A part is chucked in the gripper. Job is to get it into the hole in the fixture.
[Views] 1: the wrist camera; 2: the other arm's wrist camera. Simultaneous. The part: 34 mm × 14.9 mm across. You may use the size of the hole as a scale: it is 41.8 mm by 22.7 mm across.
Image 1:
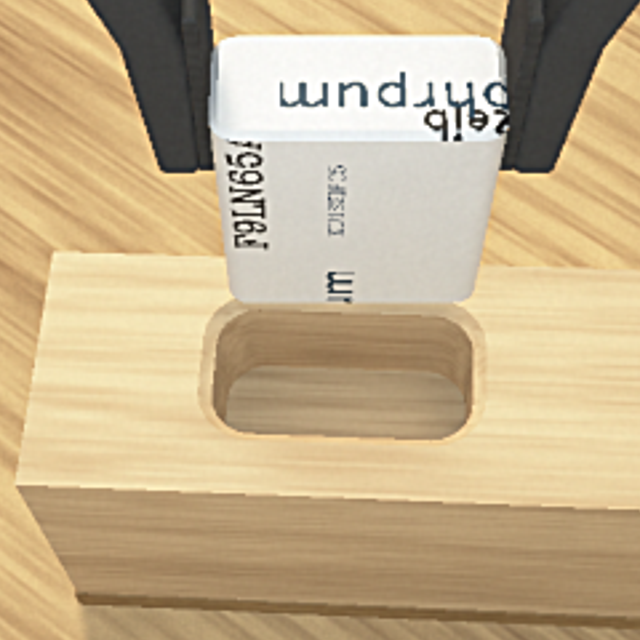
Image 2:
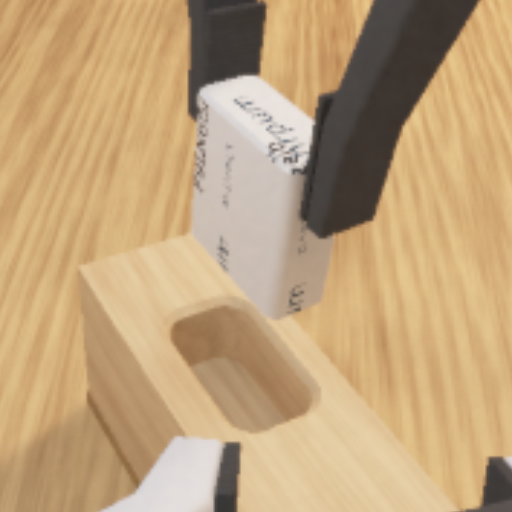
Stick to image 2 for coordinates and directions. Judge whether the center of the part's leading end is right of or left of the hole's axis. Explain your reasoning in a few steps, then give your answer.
Leading end at (254, 265), hole at (239, 359)
Gap along the axis ≈ 30.9 mm
Pushed straight in, it lands at (244, 363)
Its miss has a component of 5.4 px right
Scale that way ≈ 4.07 px/mm
Offset = 5.4 / 4.07 = 1.3 mm
Answer: right
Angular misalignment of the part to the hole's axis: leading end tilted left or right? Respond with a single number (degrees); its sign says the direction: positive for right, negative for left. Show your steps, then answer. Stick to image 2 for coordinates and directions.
Leading end at (254, 265)
30 mm back along its center line: (268, 152)
If it were straight, that would be at (267, 148)
The difference has a component of 0.6 px right
At about 5.08 px/mm, that's 0.6 / 5.08 = 0.1 mm
Its tail end leans asin(0.1 / 30) = 0° that way
Answer: 0
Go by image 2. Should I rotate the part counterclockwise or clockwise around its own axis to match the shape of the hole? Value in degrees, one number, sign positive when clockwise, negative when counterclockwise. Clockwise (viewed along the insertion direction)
+3
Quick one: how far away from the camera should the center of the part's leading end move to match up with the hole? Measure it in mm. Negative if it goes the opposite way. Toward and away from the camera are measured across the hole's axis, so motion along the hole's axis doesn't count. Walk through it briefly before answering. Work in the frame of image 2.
Image 2: leading end at (254, 265), hole at (239, 359)
Image 1: leading end at (351, 259), hole at (342, 367)
Let g be the gap along the axis, d the offset away from image 2's camera, and s the offset to the right in image 2
s ≈ 1.3 mm
In image 2 it looks 20.7 mm out along the axis: 0.69 g + 0.72 d = 20.7
In image 1 it looks 1.7 mm across the axis (right is positive): -0.78 d + 0.63 s = 1.7
Solving: g = 31.2 mm, d = -1.1 mm
Answer: +1.1
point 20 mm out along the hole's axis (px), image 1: (340, 302)
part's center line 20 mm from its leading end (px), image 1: (354, 175)
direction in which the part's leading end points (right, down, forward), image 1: [0.00, 0.41, 0.91]
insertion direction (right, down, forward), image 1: [0.03, 0.43, 0.90]
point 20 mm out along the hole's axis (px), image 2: (245, 298)
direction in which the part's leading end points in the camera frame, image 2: [-0.11, 0.71, 0.70]
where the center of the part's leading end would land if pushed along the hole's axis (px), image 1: (353, 365)
